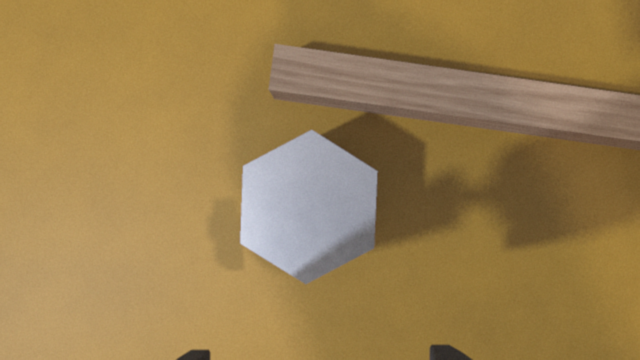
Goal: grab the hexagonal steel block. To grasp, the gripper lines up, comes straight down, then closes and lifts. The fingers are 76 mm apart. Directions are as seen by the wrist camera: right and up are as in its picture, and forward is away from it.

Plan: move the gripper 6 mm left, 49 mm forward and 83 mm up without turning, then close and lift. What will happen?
It slips out as the fingers close.

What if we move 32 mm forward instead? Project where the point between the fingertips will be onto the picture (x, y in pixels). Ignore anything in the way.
(321, 320)

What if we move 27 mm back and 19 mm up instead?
(320, 339)

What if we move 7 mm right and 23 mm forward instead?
(337, 329)

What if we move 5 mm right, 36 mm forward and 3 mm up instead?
(332, 311)
